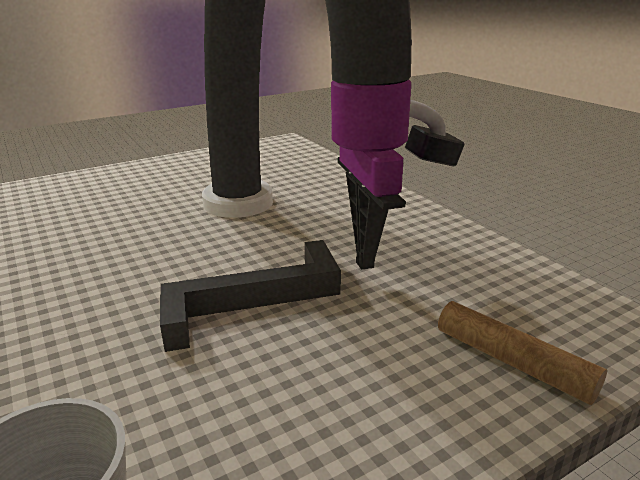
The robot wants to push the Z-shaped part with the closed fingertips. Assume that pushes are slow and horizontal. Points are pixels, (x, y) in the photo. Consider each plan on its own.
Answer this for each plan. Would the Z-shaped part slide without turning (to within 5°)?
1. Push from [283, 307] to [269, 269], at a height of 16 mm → No.
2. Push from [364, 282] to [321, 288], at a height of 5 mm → Yes.
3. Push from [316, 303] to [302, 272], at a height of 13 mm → No.
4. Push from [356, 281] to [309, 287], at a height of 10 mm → Yes.
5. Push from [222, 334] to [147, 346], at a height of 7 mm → No.
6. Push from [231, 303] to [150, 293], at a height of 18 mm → No.
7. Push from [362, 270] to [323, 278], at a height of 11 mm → Yes.
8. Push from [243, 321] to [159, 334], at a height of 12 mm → No.
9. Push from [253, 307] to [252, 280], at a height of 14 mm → Yes.
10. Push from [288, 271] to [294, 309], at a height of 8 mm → No.
